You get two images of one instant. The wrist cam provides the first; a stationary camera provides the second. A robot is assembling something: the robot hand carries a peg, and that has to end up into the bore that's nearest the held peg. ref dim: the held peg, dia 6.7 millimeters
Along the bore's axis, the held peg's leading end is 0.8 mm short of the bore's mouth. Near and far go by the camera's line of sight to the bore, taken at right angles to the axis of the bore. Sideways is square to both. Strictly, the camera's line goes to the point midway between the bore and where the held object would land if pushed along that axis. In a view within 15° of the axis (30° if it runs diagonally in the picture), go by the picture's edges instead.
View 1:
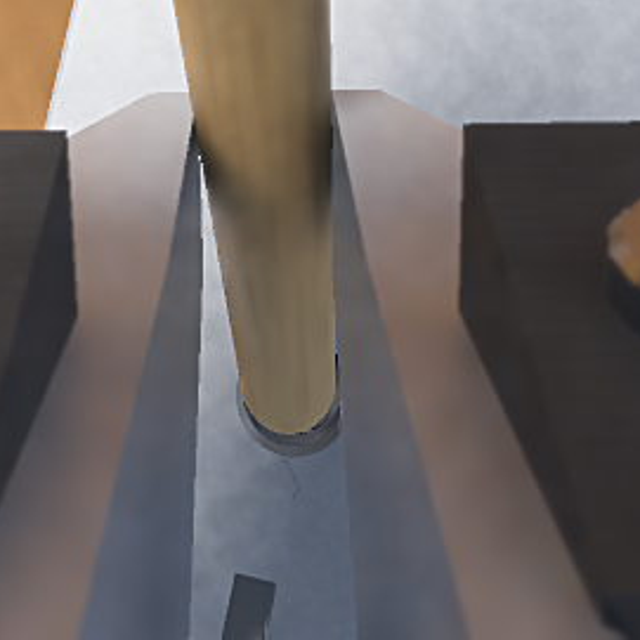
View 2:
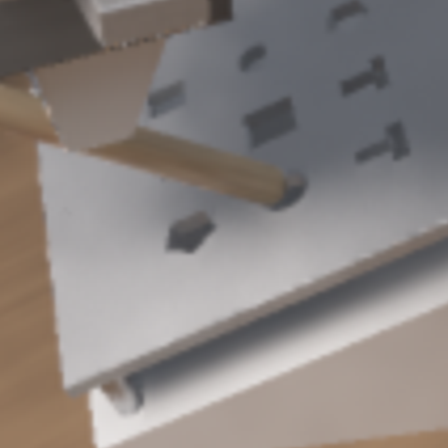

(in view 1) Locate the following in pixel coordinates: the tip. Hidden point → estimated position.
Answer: (290, 396)
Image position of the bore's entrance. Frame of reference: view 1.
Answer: (294, 395)
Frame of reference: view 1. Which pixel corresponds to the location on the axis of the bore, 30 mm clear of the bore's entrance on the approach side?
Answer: (298, 585)
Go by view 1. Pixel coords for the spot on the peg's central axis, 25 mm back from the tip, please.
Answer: (277, 260)
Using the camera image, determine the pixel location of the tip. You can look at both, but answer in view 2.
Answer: (282, 189)
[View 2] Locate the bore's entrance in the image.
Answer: (284, 190)
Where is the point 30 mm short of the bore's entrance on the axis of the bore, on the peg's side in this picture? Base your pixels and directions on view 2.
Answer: (205, 62)
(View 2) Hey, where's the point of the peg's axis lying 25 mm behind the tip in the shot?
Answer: (154, 152)
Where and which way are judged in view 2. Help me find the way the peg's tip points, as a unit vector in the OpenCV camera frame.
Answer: [0.82, 0.15, 0.55]
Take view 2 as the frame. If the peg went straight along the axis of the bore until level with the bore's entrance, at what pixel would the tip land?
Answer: (284, 192)
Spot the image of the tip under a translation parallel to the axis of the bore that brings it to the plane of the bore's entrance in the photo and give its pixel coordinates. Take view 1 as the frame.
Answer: (289, 393)
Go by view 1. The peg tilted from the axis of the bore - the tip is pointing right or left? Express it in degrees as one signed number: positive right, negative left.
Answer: 1.4
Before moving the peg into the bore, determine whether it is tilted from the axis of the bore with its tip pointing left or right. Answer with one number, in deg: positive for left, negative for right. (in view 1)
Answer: -1.4
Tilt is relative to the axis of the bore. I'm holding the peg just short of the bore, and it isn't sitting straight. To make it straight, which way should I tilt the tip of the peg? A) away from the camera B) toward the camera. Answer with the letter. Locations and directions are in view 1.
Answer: B
